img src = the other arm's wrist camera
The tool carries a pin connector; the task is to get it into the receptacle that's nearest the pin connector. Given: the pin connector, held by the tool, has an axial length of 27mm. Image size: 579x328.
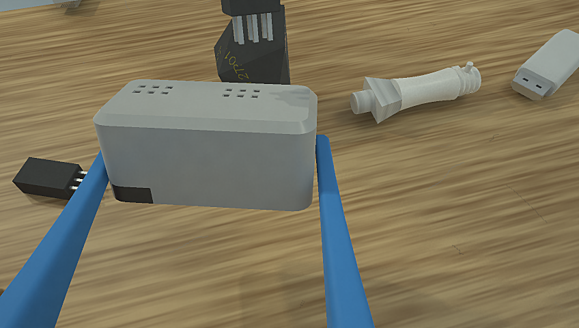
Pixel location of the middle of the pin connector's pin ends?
(253, 40)
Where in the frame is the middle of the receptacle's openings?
(241, 92)
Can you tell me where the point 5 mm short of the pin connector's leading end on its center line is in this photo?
(251, 18)
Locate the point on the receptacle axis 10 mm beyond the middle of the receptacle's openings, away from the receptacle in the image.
(239, 52)
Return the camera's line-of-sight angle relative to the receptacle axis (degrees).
67
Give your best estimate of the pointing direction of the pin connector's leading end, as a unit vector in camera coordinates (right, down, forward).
[0.05, 0.89, 0.46]
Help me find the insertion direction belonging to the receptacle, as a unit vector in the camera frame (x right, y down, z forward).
[-0.01, 0.84, 0.54]
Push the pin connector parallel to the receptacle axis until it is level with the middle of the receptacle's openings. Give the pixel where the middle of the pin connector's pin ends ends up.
(255, 89)
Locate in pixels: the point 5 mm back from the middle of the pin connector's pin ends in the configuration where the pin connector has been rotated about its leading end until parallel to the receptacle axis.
(252, 18)
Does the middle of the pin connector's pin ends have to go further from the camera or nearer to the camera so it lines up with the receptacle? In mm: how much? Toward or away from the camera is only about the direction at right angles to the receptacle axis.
2.0 mm nearer
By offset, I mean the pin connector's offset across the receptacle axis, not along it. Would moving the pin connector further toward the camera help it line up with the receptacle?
Yes
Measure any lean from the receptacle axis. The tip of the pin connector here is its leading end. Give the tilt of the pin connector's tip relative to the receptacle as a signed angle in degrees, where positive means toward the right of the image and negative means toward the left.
+3°
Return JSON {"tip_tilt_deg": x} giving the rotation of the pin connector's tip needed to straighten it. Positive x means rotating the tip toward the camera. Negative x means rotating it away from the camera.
{"tip_tilt_deg": -5}
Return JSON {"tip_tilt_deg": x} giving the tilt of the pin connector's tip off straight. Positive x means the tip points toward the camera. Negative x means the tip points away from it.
{"tip_tilt_deg": 5}
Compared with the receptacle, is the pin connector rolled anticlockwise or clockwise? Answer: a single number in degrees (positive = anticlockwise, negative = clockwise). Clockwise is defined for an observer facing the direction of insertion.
26
